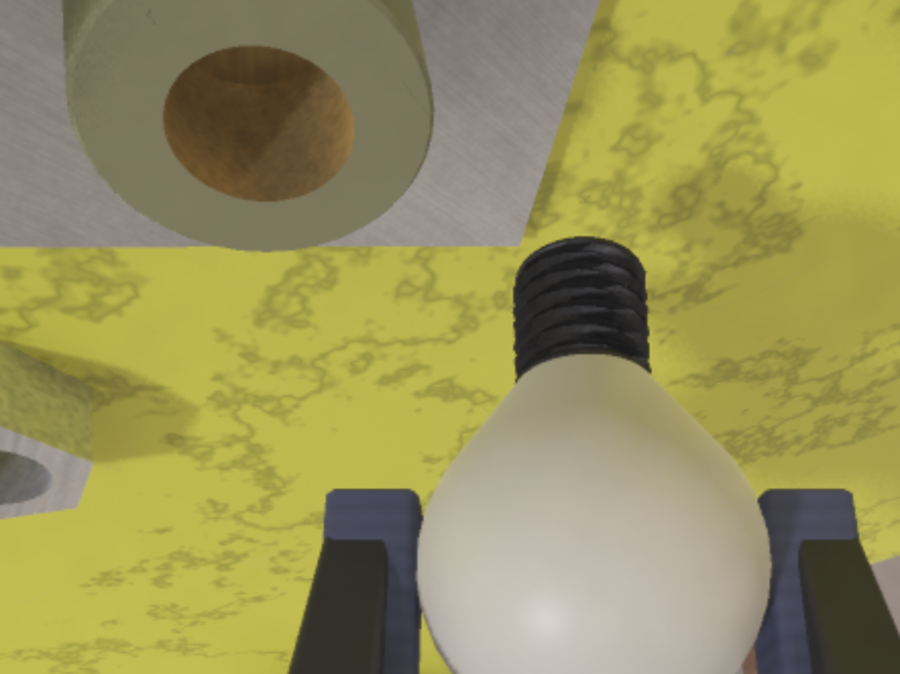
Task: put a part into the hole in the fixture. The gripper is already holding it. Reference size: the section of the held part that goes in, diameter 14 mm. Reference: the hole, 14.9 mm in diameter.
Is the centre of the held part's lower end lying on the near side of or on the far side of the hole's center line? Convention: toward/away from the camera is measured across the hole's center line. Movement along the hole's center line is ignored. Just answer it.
Far side

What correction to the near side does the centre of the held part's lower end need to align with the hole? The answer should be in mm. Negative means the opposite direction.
23.8

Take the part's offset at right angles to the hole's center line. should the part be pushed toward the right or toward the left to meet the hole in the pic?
toward the left

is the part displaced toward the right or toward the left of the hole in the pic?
toward the right

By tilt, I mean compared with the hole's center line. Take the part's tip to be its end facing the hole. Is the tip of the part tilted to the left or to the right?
The tip is tilted to the right.

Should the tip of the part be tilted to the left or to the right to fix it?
The tip should be tilted to the left.

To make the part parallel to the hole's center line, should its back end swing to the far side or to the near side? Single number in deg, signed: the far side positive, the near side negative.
1.3

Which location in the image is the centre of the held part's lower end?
(578, 279)

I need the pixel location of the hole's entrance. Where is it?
(261, 131)

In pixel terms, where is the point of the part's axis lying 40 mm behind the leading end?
(592, 648)

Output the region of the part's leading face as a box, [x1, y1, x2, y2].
[515, 233, 643, 318]

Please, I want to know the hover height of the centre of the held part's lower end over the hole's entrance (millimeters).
2.6 mm
